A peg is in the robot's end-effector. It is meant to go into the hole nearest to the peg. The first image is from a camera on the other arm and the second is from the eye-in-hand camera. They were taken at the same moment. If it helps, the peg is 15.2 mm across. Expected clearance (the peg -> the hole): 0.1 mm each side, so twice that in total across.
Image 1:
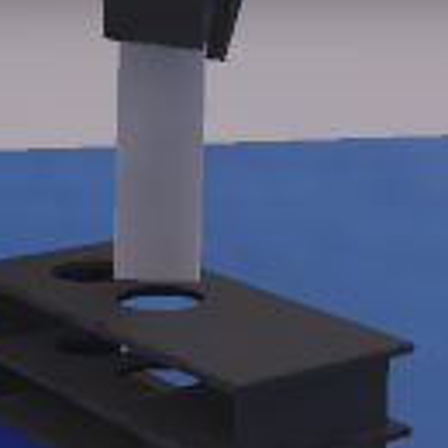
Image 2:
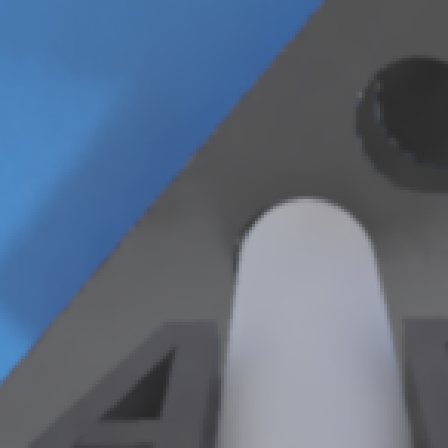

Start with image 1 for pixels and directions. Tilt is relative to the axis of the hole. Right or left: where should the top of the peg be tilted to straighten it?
left
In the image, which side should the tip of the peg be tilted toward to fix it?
Right
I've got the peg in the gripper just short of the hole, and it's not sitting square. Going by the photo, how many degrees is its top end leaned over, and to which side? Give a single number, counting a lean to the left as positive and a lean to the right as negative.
-2°
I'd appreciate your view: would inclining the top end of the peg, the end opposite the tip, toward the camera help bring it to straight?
Yes
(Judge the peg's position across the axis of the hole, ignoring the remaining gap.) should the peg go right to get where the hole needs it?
yes
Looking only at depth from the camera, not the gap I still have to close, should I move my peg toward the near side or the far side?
Toward the near side.
